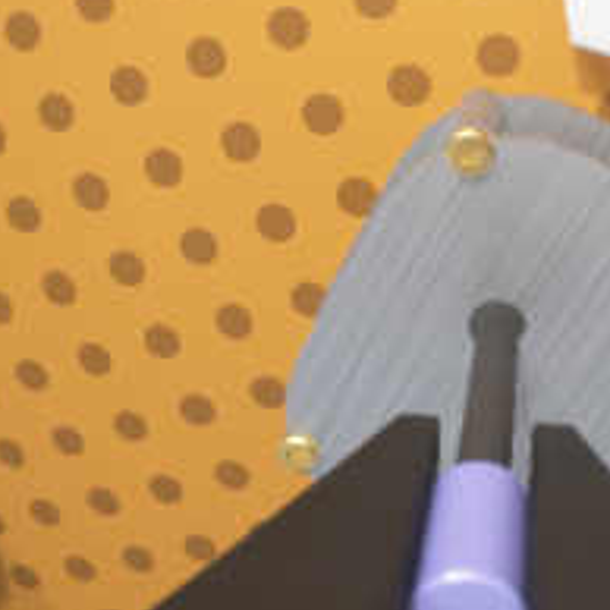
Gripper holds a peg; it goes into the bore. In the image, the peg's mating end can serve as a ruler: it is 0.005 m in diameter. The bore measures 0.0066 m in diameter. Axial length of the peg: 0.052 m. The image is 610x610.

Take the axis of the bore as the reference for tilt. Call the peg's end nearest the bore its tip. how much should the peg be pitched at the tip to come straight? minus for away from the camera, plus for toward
+6°

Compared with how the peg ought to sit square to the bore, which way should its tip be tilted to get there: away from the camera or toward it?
Toward it

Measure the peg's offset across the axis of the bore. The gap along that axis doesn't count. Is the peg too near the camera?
No

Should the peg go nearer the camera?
Yes
